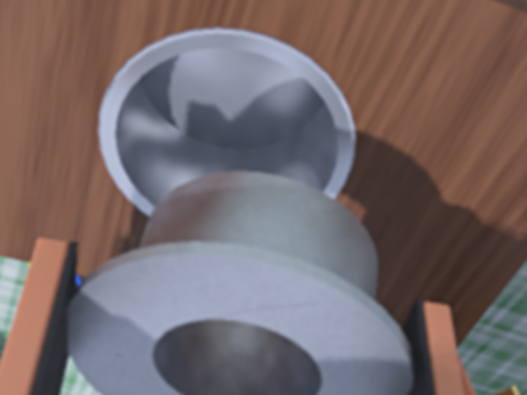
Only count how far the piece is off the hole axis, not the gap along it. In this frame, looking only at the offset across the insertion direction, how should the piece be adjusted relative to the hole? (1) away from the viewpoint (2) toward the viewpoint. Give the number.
2

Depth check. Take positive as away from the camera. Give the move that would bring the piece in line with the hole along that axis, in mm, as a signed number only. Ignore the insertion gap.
-5.2

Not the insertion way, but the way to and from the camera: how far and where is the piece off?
5.2 mm too far from the camera

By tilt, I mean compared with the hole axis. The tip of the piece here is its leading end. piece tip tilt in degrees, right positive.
7

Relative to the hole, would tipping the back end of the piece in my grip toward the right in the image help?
Yes

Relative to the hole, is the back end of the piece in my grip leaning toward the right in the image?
No

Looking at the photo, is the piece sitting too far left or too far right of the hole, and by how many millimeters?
Too far right, 6.9 mm

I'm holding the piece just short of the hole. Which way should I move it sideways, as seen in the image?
Left.

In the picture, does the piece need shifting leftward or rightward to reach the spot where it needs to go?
It needs shifting leftward.

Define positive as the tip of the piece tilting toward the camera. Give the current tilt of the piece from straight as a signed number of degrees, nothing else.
5

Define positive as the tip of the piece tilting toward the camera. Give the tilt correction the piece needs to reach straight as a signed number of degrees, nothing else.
-5

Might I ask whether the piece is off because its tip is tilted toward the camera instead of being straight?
Yes
